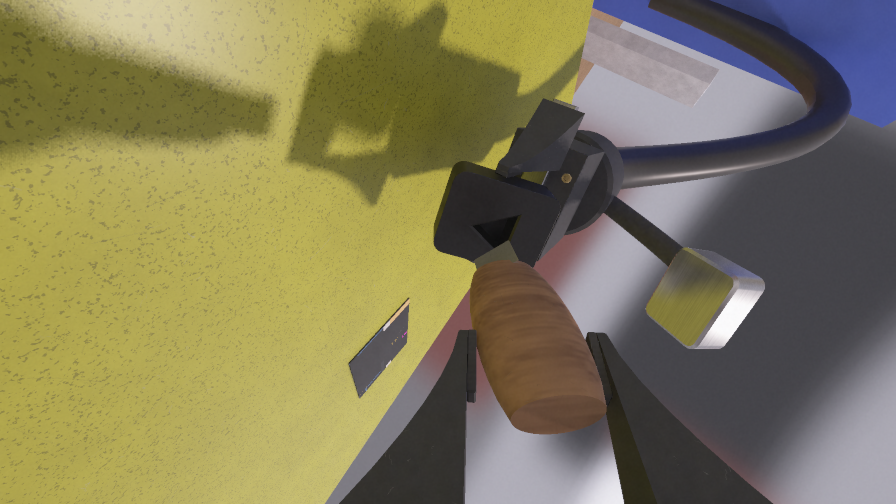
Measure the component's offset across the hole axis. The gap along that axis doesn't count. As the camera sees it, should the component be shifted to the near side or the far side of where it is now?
the near side

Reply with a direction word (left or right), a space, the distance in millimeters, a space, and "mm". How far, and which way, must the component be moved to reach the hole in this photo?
right 3.1 mm

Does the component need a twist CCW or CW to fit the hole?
It needs a 19.7° twist CW.

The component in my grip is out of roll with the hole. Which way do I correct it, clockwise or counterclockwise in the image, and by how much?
Clockwise, by 19.7°.

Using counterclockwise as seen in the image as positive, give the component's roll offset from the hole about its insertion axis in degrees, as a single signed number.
19.7

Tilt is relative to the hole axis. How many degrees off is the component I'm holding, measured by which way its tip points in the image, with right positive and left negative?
-2.9°

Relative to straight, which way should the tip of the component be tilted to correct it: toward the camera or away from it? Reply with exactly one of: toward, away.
away

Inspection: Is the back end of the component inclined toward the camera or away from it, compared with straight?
The back end is inclined 1.9° away from the camera.

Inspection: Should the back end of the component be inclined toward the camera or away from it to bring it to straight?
The back end should be inclined 1.9° toward the camera.
